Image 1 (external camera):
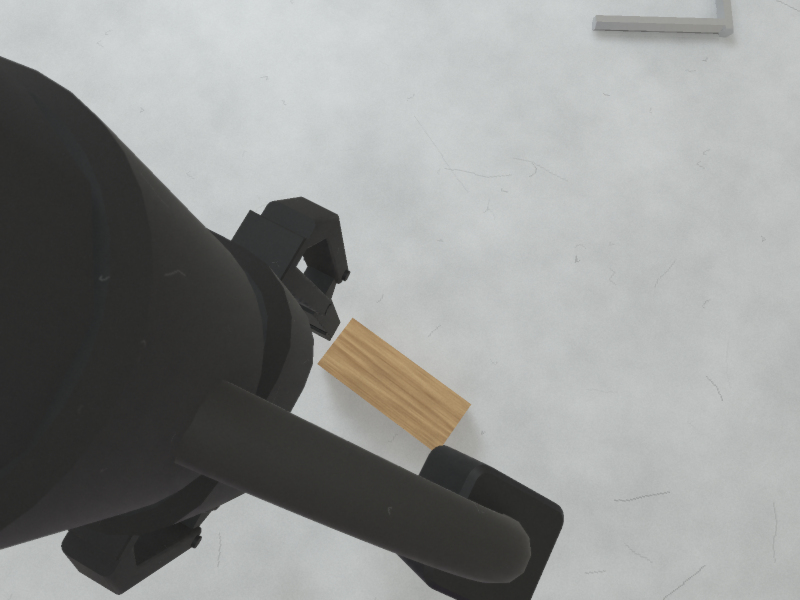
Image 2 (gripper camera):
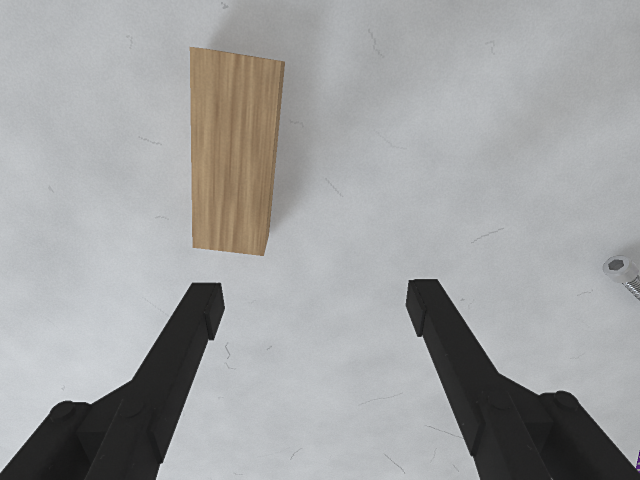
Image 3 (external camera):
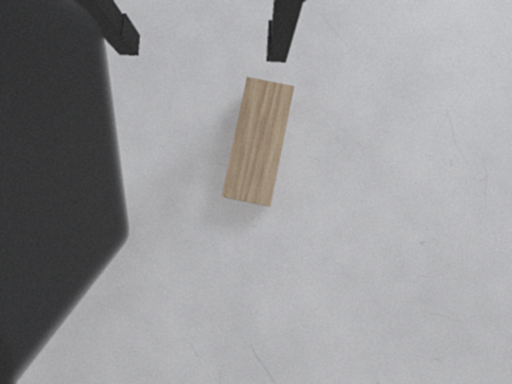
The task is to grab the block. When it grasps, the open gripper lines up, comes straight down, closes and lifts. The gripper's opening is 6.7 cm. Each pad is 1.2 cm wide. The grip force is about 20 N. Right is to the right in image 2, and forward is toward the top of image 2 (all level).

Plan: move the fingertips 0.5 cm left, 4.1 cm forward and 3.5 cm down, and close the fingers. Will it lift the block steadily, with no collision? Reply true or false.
false

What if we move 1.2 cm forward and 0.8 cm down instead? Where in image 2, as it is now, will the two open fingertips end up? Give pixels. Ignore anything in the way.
(224, 254) and (405, 252)

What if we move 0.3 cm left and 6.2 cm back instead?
(233, 411) and (384, 408)
